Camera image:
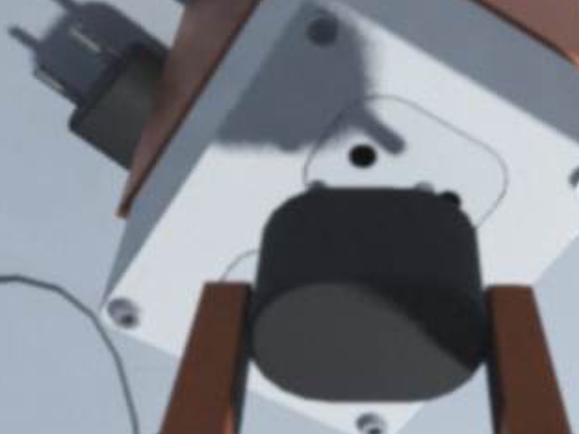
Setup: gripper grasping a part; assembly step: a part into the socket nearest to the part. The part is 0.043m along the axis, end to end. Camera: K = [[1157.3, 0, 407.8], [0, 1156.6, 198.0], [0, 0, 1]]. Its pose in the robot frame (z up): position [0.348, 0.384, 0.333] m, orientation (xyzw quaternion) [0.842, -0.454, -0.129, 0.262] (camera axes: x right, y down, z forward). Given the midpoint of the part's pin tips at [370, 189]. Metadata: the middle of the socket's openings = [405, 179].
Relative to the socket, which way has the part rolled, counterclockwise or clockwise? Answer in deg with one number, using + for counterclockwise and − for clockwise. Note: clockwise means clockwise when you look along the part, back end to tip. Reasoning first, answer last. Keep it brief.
Across its tip, its midline runs from [306, 188] to [434, 190]
Matched to the socket, that would run from [315, 159] to [424, 217]
So it's rolled about 32° counterclockwise
=> 32

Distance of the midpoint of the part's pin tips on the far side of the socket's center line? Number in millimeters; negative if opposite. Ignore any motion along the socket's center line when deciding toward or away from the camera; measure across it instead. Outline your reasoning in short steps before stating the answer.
Tip at [370, 189], socket at [405, 179]
Gap along the axis ≈ 7.2 mm
Pushed straight in, it lands at [371, 167]
Its miss has a component of 12.4 px closer to the camera
Scale that way ≈ 4.51 px/mm
Offset = 12.4 / 4.51 = 2.7 mm
=> -2.7

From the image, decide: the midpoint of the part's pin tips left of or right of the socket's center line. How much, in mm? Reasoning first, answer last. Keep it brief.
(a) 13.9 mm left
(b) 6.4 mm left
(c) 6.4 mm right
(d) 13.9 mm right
Tip at [370, 189], socket at [405, 179]
Gap along the axis ≈ 7.2 mm
Pushed straight in, it lands at [371, 167]
Its miss has a component of 34.2 px left
Scale that way ≈ 5.36 px/mm
Offset = 34.2 / 5.36 = 6.4 mm
=> b

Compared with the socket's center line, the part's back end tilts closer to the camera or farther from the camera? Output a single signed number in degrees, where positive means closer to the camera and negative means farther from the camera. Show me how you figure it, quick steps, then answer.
Tip at [370, 189]
30 mm back along its center line: [369, 292]
If it were straight, that would be at [369, 292]
The difference has a component of 0.3 px closer to the camera
At about 4.92 px/mm, that's 0.3 / 4.92 = 0.1 mm
Its back end leans asin(0.1 / 30) = 0° that way
=> 0

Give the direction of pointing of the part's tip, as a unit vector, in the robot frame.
[0.00, 0.00, -1.00]

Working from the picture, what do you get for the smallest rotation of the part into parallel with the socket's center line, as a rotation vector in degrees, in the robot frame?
[0, 0, 0]

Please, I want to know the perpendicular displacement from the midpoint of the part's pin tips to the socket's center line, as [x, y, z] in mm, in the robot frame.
[1.3, -6.8, 0.0]

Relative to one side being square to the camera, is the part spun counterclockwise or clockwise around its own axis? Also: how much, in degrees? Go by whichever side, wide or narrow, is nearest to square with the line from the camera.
0 degrees
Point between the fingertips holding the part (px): [368, 307]
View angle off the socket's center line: 33 degrees
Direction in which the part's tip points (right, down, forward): [-0.02, -0.56, 0.83]
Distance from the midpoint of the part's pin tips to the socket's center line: 7.0 mm
